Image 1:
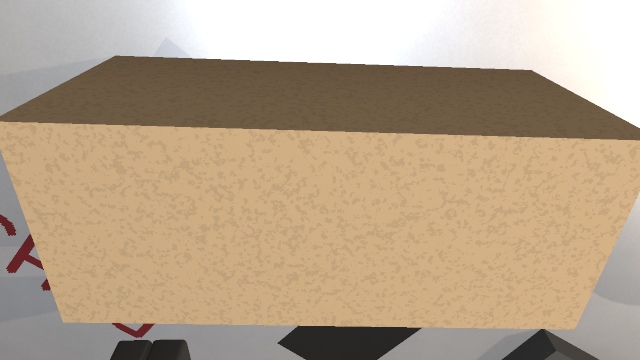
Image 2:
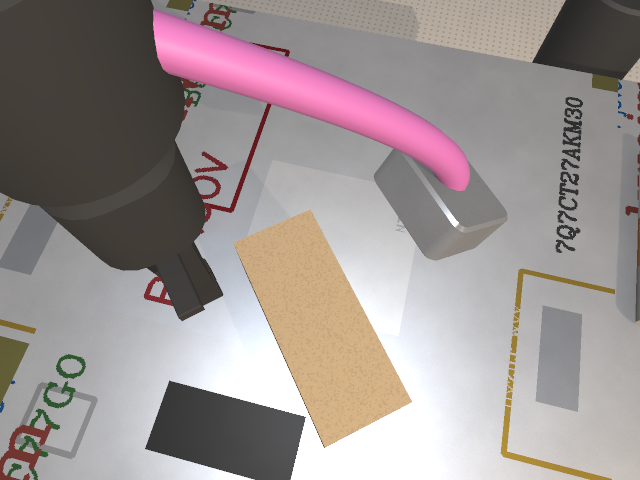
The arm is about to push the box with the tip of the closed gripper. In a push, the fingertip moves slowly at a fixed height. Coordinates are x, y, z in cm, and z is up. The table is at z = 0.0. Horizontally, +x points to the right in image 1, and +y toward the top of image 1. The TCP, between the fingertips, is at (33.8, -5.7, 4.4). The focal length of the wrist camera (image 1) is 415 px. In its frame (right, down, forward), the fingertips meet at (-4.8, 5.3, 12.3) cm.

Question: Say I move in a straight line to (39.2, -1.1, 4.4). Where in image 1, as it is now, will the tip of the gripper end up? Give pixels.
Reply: (341, 230)

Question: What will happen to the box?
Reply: It slides along with almost no turn.
